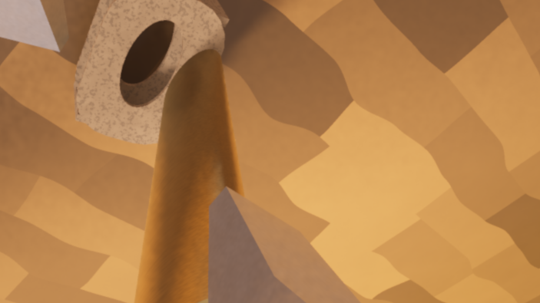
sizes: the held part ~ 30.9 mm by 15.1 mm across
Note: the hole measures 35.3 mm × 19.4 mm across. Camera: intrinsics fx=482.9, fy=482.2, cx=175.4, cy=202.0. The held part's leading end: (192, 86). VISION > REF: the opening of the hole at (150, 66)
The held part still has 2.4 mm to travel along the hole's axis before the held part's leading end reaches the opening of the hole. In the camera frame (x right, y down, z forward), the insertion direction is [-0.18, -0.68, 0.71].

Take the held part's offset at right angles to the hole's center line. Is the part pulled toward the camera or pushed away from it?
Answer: pushed
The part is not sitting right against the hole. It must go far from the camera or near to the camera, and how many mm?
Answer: Near to the camera, by 11.9 mm.
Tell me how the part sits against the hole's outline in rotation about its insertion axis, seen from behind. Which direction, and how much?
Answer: Clockwise, 9 degrees
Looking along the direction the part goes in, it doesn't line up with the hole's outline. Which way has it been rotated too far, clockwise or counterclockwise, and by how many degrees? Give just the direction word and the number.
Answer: clockwise 9
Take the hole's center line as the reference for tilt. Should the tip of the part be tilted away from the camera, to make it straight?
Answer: No
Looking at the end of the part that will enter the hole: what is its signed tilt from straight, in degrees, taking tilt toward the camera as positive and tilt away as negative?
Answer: -14°
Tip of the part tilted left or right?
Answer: Right
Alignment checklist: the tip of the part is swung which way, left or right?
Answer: right
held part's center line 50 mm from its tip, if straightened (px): (225, 171)
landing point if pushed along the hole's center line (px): (190, 82)
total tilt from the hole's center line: 16°
